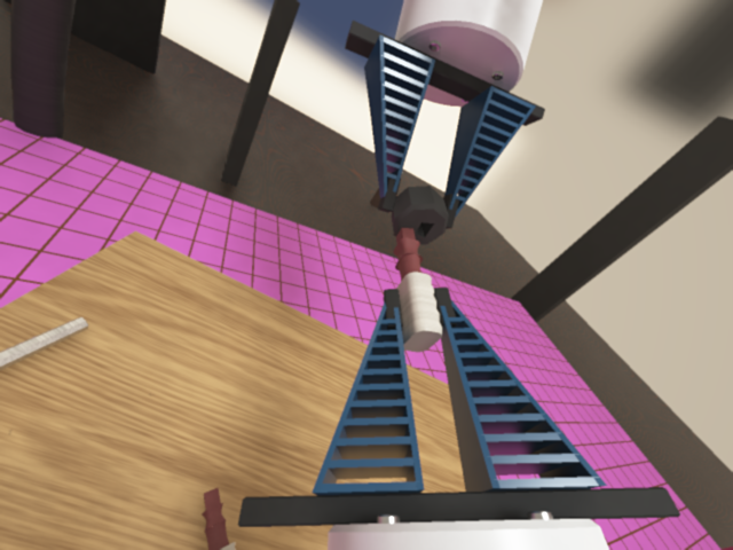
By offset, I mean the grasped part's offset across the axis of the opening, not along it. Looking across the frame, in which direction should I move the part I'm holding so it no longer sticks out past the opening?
To the right.
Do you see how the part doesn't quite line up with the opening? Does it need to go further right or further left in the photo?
It needs to go further right.
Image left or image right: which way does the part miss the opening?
Image left
